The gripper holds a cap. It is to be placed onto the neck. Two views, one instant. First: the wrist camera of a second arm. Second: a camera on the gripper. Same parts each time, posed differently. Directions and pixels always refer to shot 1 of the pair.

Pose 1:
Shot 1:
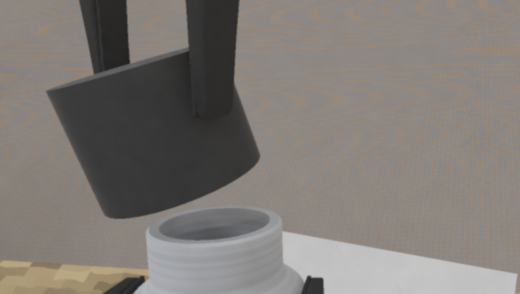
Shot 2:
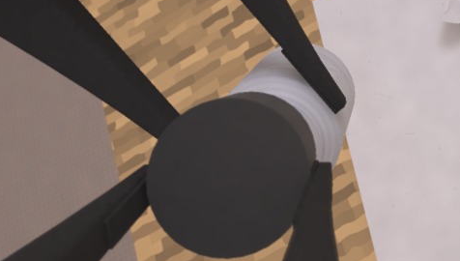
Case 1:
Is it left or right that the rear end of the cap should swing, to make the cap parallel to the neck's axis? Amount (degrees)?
17° right

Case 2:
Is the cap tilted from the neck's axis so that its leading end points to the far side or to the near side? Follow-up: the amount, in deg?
2° to the far side

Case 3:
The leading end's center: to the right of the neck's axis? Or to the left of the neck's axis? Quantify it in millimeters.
6.9 mm left
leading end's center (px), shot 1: (185,181)
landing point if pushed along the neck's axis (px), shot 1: (188,230)

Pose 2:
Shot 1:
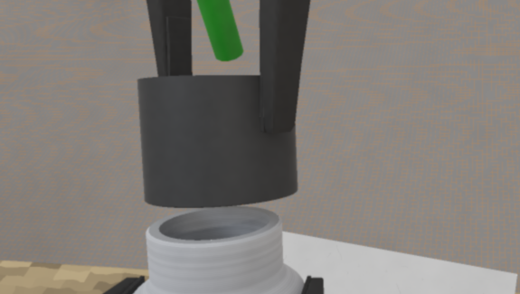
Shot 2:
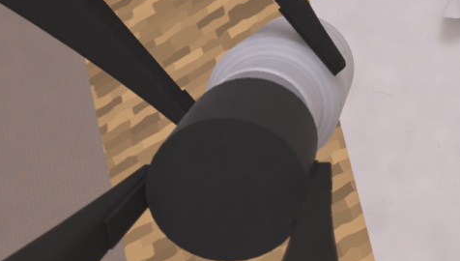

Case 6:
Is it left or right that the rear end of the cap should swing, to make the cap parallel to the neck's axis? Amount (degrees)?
0°

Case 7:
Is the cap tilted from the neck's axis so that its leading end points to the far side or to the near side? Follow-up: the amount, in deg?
5° to the near side

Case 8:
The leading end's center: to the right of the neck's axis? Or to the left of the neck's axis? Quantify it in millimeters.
2.4 mm right
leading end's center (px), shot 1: (224,194)
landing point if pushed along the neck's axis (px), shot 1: (225,220)

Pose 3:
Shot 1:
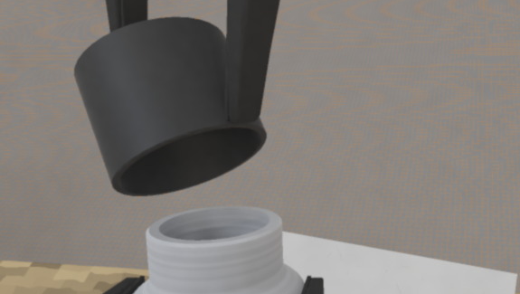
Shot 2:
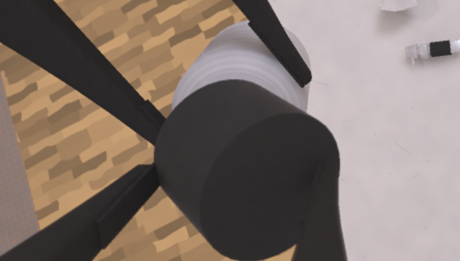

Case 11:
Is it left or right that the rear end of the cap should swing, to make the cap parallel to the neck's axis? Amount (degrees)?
16° right

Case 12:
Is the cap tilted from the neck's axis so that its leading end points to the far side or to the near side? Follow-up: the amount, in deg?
31° to the near side

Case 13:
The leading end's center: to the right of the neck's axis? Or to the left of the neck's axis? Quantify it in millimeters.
4.5 mm left
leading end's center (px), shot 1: (194,162)
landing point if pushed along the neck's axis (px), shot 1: (198,226)
